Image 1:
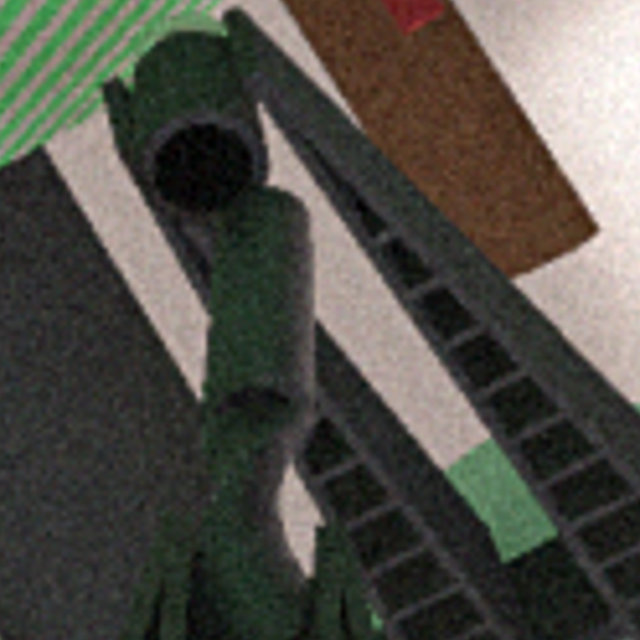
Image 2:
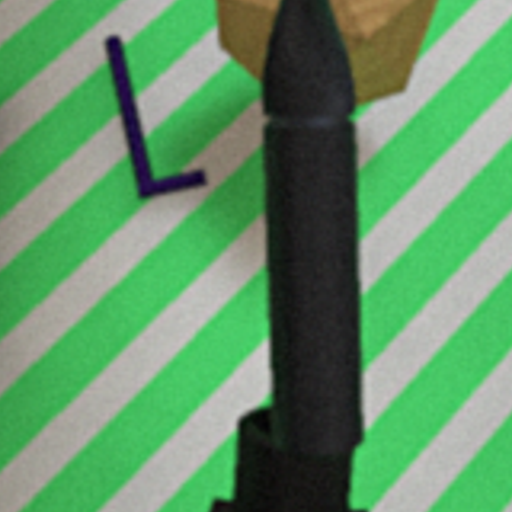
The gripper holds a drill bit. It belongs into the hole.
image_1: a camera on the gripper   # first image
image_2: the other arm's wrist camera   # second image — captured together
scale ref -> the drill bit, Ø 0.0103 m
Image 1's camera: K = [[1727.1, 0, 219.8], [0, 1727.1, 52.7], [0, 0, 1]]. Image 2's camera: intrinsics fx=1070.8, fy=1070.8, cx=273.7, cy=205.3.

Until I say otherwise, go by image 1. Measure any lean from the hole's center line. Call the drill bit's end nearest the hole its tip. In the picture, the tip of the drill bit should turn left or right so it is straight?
left
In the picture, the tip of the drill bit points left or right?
right
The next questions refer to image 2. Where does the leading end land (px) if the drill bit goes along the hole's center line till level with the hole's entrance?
(317, 454)
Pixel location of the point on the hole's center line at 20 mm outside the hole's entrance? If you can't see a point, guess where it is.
(309, 260)
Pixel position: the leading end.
(318, 448)
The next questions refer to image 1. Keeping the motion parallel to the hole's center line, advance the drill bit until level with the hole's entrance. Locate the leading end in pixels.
(265, 220)
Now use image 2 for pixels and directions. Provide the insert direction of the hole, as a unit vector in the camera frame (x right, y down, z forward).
[-0.07, 0.98, 0.16]
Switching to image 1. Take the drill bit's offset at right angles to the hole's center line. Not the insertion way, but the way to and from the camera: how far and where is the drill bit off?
7.4 mm too far from the camera
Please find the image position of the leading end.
(265, 223)
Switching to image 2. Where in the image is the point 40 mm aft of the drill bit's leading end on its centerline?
(308, 86)
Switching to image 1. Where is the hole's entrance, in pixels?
(203, 169)
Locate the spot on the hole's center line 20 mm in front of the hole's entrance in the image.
(217, 263)
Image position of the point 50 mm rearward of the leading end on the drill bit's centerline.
(253, 520)
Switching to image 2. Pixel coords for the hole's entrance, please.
(296, 423)
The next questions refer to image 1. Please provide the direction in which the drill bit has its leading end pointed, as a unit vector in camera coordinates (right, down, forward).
[0.04, -0.39, 0.92]
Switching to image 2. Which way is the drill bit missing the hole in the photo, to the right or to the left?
It's missing it to the right.
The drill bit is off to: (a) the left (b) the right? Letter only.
b
